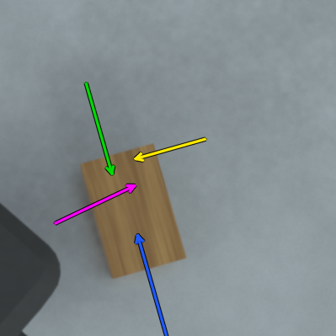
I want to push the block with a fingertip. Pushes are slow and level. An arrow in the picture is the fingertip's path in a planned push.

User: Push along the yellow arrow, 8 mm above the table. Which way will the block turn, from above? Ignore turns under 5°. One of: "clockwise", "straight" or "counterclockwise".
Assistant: counterclockwise
